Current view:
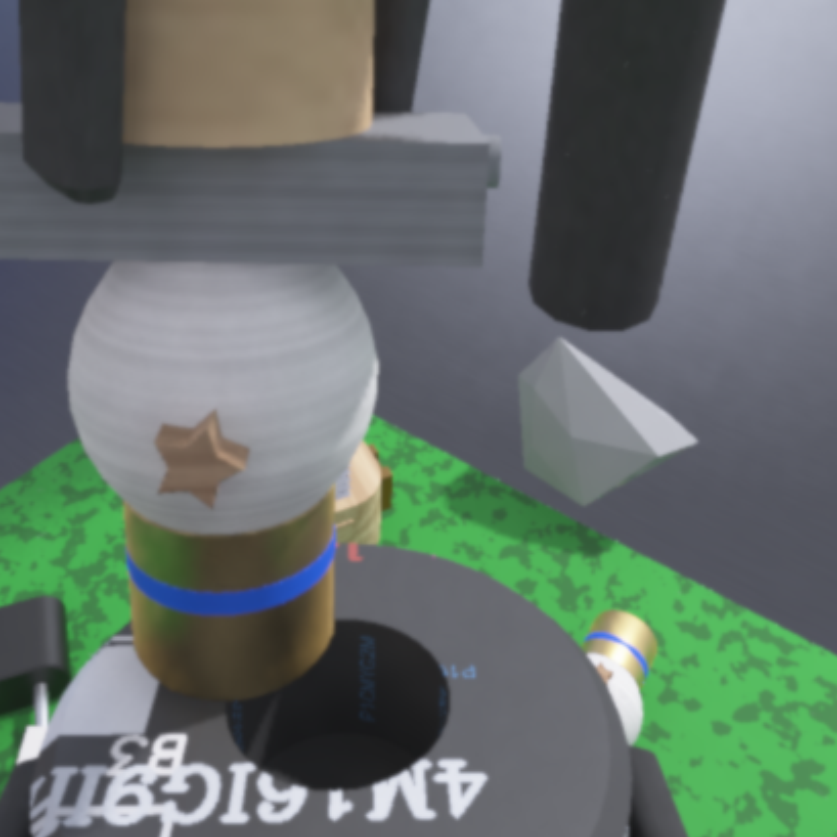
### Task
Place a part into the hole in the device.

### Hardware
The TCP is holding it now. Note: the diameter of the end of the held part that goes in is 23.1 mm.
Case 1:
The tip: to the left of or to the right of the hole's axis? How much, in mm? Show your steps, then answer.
Tip at [235, 630], hole at [338, 694]
Gap along the axis ≈ 0.4 mm
Pushed straight in, it lands at [235, 633]
Its miss has a component of 100.4 px to the left
Scale that way ≈ 8.98 px/mm
Offset = 100.4 / 8.98 = 11.2 mm
So: left, 11.2 mm
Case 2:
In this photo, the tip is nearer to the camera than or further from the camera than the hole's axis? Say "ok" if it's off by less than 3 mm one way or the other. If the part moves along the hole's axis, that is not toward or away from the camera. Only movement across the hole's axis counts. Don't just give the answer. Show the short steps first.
Tip at [235, 630], hole at [338, 694]
Gap along the axis ≈ 0.4 mm
Pushed straight in, it lands at [235, 633]
Its miss has a component of 71.4 px further from the camera
Scale that way ≈ 6.41 px/mm
Offset = 71.4 / 6.41 = 11.1 mm
So: further
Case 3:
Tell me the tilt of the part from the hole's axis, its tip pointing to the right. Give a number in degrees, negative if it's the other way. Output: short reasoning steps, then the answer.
Tip at [235, 630]
50 mm back along its center line: [222, 216]
If it were straight, that would be at [210, 217]
The difference has a component of 11.7 px to the right
At about 10.16 px/mm, that's 11.7 / 10.16 = 1.2 mm
Its back end leans asin(1.2 / 50) = 1° that way, so its tip points to the left
So: -1
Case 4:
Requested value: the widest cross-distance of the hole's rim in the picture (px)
225 px
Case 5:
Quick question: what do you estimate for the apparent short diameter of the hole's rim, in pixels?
171 px
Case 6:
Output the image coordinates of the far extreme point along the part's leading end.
[237, 572]
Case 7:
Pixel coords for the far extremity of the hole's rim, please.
[330, 619]
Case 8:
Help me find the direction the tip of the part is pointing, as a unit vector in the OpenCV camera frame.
[-0.03, 0.95, 0.30]
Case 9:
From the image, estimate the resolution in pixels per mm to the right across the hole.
9.3
